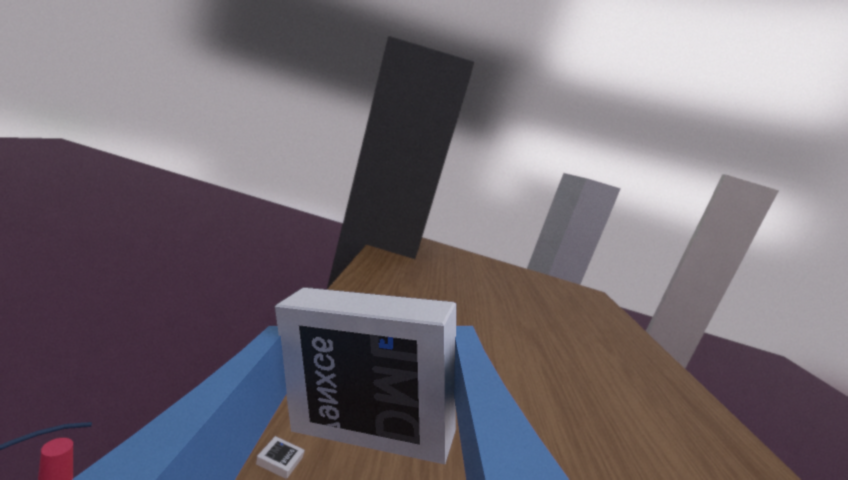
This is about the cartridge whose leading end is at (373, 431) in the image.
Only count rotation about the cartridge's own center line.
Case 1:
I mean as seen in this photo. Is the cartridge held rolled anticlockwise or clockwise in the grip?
Clockwise

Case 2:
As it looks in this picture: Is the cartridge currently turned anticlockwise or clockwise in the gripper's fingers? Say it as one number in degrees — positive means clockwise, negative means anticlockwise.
17
